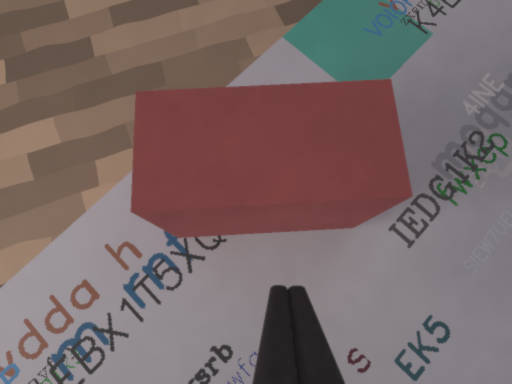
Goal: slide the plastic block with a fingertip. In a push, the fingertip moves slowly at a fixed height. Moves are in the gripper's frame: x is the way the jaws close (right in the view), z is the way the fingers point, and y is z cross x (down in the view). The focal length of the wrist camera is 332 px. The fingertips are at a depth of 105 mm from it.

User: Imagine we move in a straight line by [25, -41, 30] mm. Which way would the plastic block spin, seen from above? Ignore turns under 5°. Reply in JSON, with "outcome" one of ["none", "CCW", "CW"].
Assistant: {"outcome": "CCW"}

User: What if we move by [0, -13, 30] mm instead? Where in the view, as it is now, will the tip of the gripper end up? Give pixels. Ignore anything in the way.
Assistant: [282, 222]

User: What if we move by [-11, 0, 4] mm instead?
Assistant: [253, 293]

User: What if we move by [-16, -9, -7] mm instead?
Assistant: [232, 292]

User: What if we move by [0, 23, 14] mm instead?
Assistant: [280, 325]
